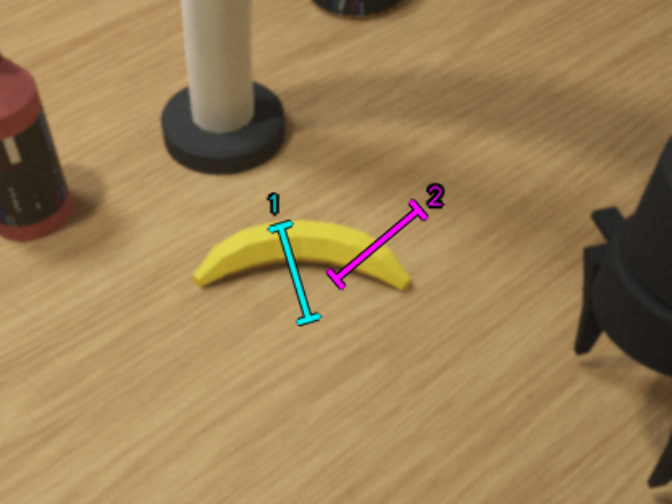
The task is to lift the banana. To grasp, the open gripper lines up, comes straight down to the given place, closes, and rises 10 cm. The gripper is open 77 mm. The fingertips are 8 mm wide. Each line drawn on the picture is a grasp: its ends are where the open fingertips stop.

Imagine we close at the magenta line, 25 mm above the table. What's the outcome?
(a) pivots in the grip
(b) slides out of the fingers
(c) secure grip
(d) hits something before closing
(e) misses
e
